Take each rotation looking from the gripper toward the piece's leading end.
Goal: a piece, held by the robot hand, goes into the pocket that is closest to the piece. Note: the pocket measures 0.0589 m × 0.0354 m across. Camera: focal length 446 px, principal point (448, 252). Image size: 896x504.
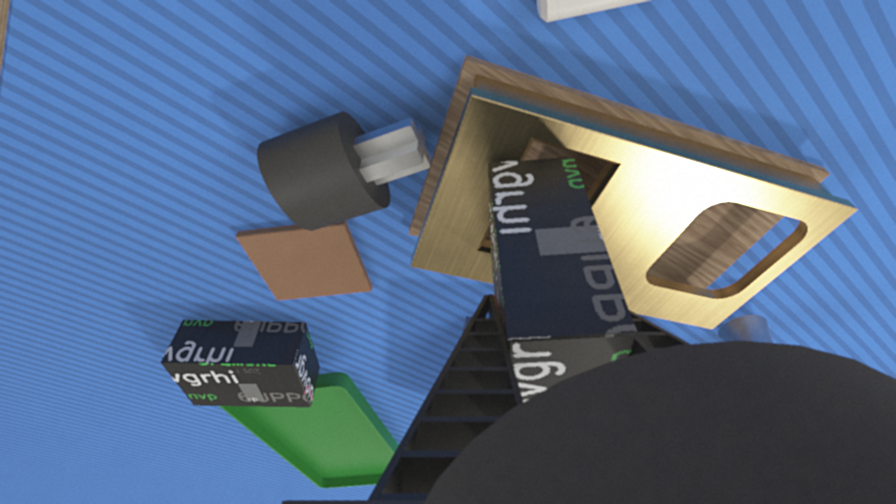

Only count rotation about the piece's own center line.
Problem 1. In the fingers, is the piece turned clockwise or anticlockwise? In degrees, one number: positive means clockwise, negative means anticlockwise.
-5
